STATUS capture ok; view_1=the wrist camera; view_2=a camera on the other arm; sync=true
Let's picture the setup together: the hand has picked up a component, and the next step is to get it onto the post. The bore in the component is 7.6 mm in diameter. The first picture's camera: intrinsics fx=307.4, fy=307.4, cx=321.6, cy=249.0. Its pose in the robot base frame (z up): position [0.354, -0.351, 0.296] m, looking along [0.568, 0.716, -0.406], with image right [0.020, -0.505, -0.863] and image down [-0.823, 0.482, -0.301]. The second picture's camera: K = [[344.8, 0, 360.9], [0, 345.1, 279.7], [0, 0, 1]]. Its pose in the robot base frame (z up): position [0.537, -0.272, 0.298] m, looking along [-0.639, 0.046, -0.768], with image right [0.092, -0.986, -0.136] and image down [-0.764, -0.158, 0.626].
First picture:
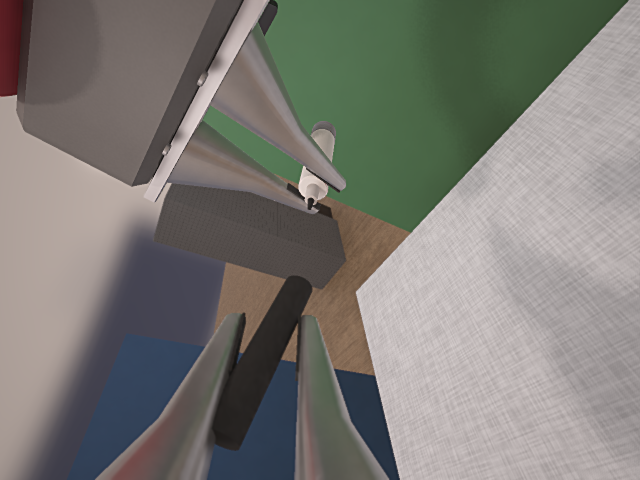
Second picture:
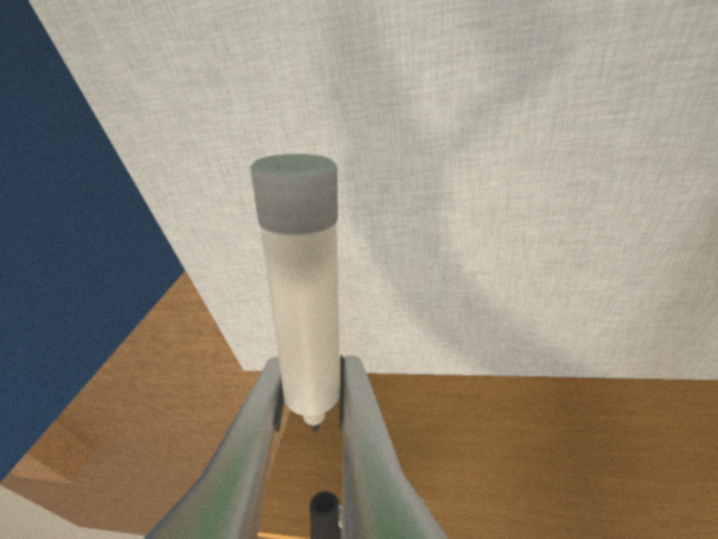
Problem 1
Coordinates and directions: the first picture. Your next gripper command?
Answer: Swing the component's tail end 13° right and 7° to the far side, pivoting on its leading end. Move the component 1.6 mm left. Then guide it straight on.
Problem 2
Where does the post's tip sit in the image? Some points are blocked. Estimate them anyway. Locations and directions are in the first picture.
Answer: (309,208)
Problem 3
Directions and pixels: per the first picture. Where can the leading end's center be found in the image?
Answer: (299,285)
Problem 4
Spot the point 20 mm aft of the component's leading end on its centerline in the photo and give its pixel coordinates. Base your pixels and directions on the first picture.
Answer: (275,331)
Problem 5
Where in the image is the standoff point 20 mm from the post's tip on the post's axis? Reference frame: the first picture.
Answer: (303,240)
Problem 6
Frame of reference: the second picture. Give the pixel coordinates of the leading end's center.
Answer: (324,502)
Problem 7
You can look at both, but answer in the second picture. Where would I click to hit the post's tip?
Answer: (315,429)
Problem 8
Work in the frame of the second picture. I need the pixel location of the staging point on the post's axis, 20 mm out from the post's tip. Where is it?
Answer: (318,470)
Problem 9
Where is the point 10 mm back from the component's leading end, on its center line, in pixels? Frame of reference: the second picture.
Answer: (324,525)
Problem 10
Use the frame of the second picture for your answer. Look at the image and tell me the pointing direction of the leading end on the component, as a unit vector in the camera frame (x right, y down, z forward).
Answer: [0.03, -0.96, -0.29]
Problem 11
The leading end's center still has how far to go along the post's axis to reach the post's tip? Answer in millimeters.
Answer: 41.5 mm
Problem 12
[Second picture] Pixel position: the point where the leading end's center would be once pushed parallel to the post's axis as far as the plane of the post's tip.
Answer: (318,424)
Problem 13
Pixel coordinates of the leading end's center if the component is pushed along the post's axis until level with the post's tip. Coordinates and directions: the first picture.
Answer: (312,208)
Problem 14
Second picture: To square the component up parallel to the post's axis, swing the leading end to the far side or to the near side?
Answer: Near side
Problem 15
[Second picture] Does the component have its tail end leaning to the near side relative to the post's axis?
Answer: Yes
